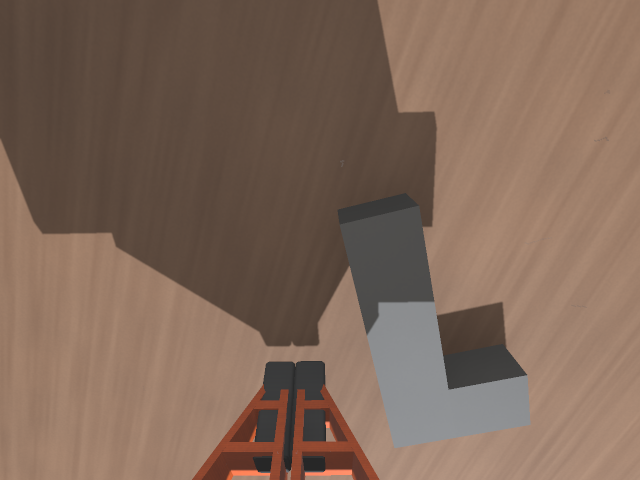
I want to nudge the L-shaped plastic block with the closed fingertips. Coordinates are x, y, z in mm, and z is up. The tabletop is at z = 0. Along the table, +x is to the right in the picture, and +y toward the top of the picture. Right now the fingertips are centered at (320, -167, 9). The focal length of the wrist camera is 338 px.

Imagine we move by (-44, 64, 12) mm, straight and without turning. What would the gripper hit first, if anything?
Nothing

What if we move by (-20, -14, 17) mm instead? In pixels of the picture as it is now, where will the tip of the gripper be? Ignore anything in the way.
(226, 445)
